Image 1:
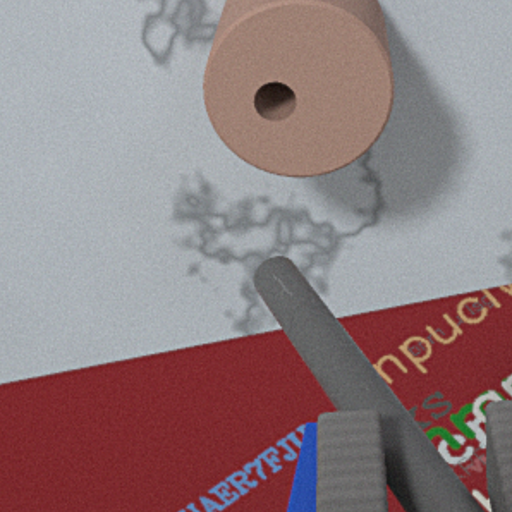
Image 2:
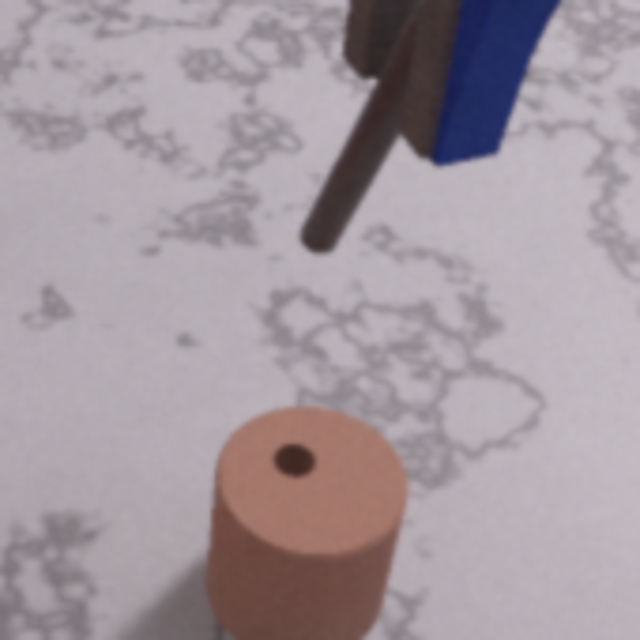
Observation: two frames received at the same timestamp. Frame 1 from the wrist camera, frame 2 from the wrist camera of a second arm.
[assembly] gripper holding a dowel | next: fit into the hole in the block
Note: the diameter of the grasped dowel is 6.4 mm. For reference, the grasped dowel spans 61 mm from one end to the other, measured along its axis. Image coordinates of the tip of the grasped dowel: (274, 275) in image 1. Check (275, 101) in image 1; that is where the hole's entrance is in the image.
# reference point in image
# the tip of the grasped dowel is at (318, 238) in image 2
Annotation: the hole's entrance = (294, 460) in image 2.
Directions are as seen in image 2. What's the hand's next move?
Swing the dowel's back end 10 degrees left and 19 degrees away from the camera, pivoting on its tip. Move the dowel 1.5 mm right and 3.4 mm away from the camera. Then guide it straight in.
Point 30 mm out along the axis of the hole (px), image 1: (267, 169)
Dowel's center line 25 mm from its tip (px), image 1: (342, 369)
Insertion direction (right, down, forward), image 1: [-0.04, -0.35, 0.94]
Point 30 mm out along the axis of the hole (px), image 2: (310, 349)
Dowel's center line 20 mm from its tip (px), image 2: (351, 176)
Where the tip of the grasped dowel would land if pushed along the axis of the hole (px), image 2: (284, 473)
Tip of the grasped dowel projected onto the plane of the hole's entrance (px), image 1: (287, 115)
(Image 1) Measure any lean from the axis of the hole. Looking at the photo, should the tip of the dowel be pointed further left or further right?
It should be pointed further right.
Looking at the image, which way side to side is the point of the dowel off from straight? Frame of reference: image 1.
Left
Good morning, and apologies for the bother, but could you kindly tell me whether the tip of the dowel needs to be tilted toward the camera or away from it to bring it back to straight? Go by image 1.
Toward
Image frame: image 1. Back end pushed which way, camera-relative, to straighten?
Away from the camera.
